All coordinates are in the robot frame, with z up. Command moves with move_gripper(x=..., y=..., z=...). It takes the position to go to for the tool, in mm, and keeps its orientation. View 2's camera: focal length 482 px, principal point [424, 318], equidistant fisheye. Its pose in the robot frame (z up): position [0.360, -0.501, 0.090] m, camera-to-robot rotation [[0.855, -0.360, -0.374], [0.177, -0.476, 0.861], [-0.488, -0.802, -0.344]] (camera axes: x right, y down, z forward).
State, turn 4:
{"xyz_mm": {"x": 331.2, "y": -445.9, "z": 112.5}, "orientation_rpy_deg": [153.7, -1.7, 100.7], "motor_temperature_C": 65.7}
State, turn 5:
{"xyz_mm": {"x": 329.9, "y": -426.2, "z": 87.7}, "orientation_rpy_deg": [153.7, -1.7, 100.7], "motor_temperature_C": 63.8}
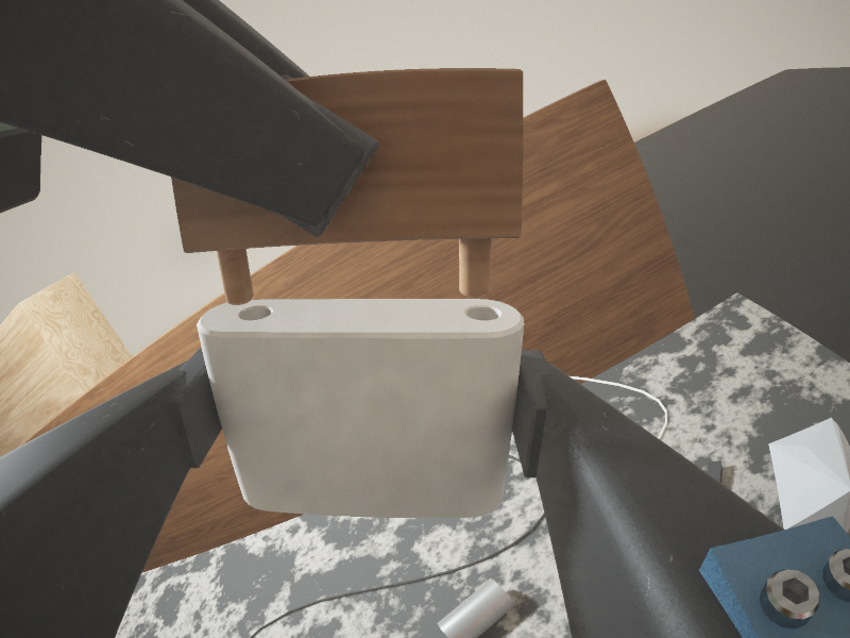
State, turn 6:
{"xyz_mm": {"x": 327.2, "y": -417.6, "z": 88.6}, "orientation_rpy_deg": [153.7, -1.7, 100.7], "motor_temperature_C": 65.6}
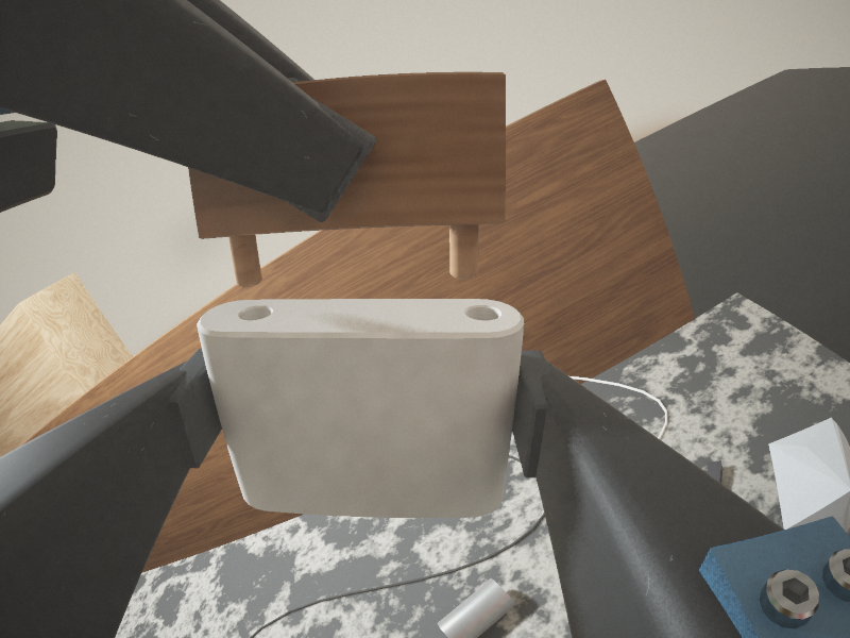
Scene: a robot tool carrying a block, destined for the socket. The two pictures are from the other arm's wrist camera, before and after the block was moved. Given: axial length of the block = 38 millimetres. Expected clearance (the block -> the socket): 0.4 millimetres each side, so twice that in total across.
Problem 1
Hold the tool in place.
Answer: move_gripper(x=327.2, y=-417.6, z=88.6)
